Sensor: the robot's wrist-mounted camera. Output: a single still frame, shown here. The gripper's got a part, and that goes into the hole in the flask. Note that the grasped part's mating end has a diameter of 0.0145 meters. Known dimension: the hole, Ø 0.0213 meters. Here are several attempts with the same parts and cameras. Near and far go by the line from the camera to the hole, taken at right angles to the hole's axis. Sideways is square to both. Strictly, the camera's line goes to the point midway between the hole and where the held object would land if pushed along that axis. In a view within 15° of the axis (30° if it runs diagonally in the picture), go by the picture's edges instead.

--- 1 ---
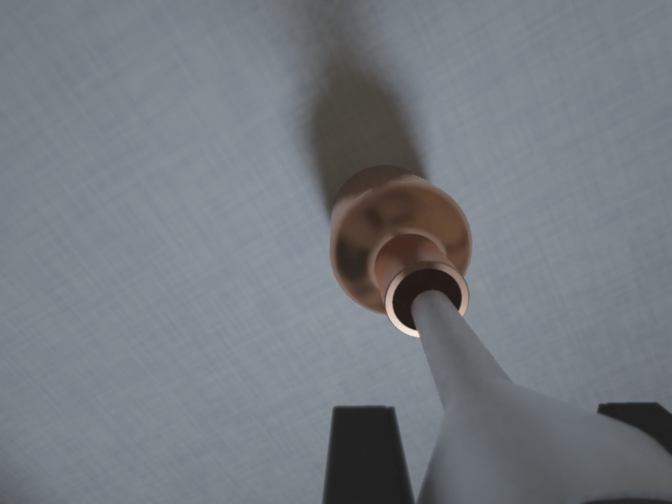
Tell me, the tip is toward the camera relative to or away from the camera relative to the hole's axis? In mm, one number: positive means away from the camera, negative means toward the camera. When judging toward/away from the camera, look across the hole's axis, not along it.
0.0
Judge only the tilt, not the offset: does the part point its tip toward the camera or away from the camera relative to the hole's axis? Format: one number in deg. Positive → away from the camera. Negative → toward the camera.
0.0
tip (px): (430, 308)
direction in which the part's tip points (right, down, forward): [0.00, -0.32, 0.95]
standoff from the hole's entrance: 4.9 mm

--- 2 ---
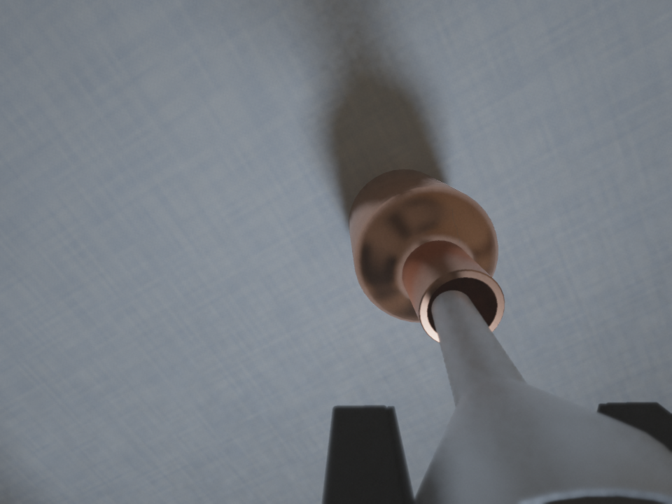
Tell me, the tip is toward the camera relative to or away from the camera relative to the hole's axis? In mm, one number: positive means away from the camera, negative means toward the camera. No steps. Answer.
-4.1
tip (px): (451, 308)
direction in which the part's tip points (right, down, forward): [0.08, -0.31, 0.95]
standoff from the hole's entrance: 3.1 mm

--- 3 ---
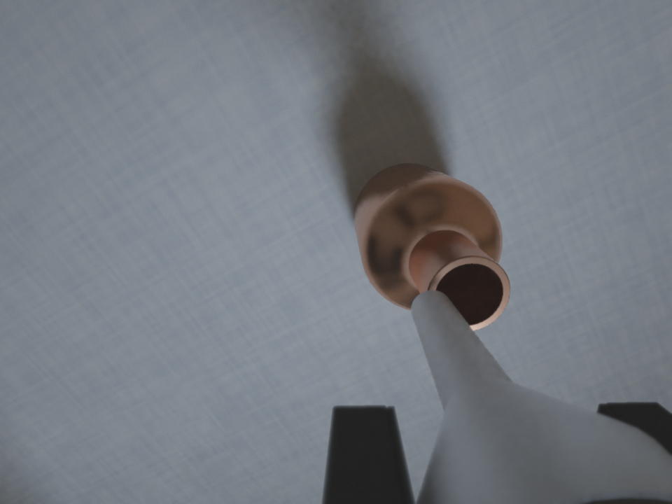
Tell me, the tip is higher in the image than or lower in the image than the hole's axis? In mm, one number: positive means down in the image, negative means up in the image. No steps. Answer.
0.8
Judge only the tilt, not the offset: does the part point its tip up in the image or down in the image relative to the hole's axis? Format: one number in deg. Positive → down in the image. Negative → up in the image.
0.0
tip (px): (430, 308)
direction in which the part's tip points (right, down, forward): [0.00, -0.32, 0.95]
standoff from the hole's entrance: 7.0 mm

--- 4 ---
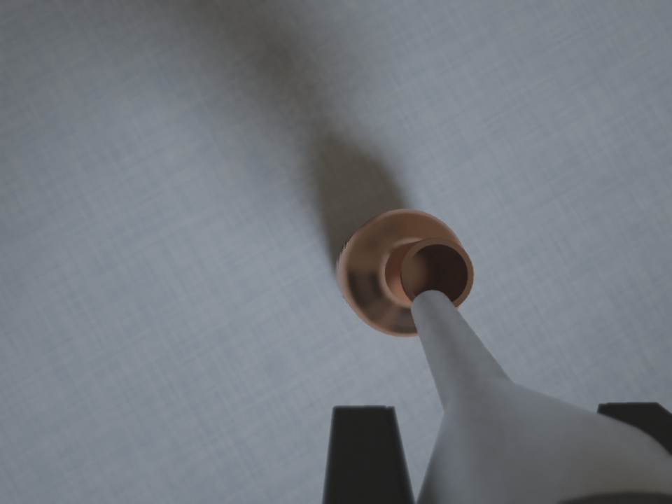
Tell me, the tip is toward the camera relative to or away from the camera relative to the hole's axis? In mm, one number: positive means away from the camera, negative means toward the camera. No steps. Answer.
-6.2
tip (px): (430, 308)
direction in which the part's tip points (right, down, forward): [0.00, -0.32, 0.95]
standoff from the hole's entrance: 19.0 mm

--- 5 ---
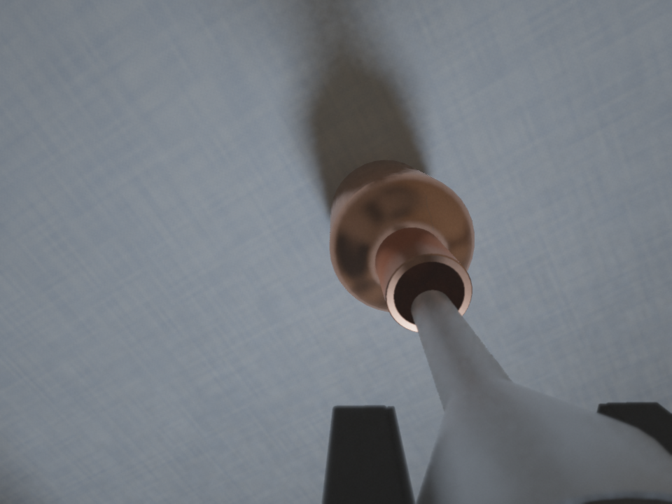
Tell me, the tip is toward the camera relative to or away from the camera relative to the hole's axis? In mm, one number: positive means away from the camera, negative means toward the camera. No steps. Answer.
2.5
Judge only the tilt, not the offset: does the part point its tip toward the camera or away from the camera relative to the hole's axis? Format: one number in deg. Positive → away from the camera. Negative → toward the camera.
0.0
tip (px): (431, 308)
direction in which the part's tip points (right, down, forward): [0.00, -0.32, 0.95]
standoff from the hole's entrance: 3.0 mm

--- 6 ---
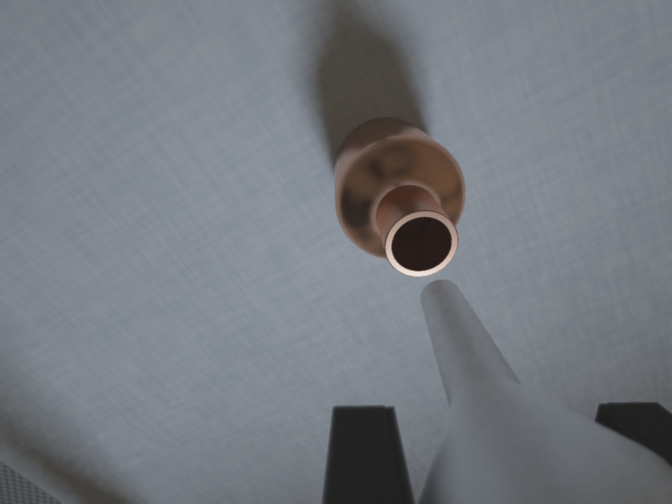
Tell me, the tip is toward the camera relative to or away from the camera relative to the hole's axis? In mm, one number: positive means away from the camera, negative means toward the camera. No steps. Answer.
3.1
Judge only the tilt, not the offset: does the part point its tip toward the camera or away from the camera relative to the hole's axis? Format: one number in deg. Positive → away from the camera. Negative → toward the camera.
3.9
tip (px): (440, 297)
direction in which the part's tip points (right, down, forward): [0.03, -0.39, 0.92]
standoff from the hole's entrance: 28.0 mm

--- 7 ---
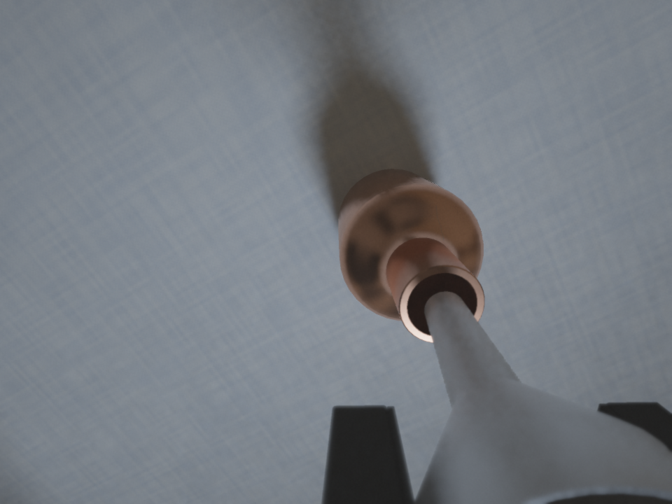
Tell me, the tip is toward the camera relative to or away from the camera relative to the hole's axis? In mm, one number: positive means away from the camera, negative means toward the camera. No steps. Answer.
-0.4
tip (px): (444, 309)
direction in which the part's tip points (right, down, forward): [0.05, -0.31, 0.95]
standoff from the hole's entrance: 3.2 mm

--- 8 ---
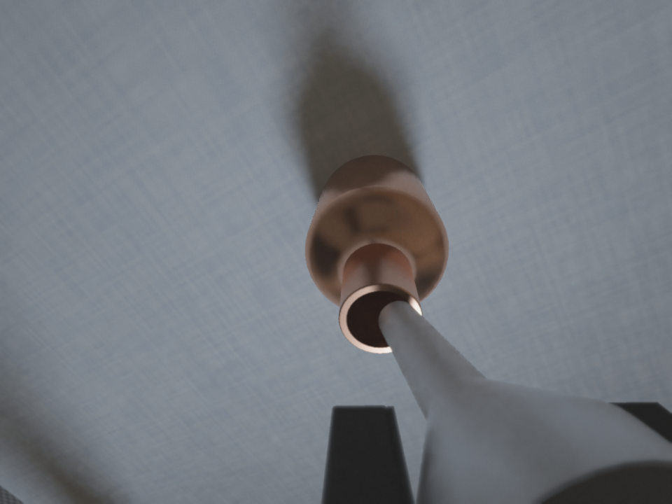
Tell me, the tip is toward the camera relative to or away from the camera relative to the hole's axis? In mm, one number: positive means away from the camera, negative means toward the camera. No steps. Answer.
-2.9
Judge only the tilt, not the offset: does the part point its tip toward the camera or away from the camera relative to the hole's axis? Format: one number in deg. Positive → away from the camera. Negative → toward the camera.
8.9
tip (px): (397, 319)
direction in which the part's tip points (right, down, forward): [-0.15, -0.24, 0.96]
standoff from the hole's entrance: 4.3 mm
